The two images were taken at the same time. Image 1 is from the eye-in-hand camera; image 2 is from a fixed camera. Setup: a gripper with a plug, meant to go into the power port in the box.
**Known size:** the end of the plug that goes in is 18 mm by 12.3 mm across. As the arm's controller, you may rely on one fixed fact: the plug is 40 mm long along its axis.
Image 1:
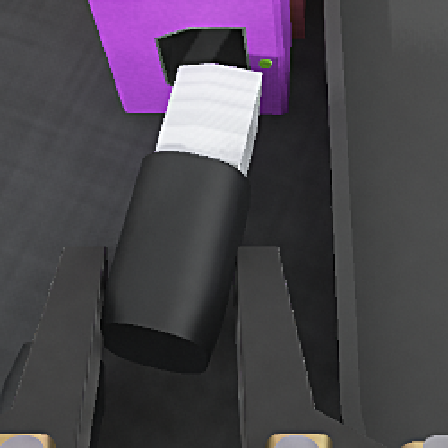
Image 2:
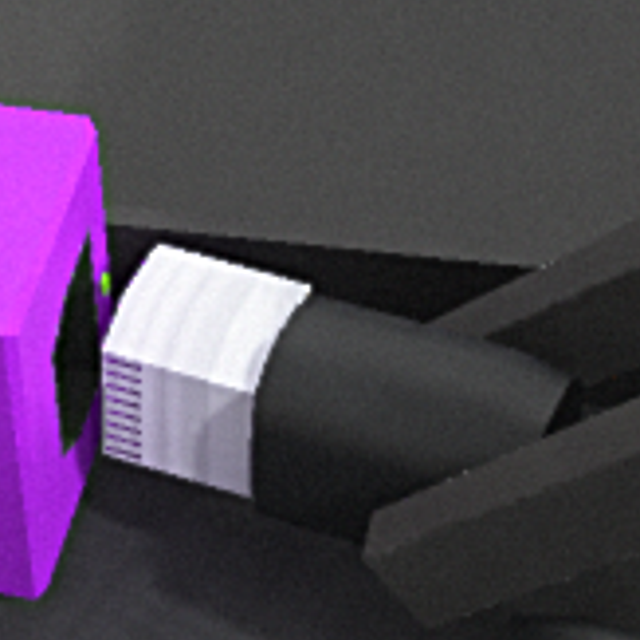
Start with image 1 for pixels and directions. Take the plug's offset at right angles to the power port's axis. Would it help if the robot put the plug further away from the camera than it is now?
No
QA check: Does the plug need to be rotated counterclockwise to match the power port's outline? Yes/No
Yes
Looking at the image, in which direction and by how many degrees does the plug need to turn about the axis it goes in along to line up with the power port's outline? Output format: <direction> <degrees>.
counterclockwise 6
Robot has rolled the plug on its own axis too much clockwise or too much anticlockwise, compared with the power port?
clockwise
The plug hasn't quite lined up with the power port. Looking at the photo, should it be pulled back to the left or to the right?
It should be pulled back to the left.
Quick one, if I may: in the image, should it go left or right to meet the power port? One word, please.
left
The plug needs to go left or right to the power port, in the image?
Left
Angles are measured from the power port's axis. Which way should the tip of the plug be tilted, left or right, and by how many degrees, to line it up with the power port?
Left, 9 degrees
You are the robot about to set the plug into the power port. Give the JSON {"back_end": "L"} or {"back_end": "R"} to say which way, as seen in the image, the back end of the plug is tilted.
{"back_end": "L"}
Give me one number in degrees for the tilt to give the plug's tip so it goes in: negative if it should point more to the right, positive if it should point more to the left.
+9°
